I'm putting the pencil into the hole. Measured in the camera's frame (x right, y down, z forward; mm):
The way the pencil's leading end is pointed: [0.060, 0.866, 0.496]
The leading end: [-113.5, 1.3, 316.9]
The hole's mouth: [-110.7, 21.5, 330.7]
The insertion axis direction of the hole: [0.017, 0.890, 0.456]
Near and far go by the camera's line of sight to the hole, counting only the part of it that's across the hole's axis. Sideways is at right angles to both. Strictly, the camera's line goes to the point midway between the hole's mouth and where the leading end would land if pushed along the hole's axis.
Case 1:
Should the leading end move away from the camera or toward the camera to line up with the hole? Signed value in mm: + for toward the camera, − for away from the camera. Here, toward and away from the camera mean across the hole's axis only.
-2.0
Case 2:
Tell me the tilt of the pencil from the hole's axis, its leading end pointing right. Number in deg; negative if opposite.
+3
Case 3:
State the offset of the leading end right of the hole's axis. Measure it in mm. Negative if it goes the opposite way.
-3.4
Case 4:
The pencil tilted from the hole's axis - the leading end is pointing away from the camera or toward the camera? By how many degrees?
2 deg away
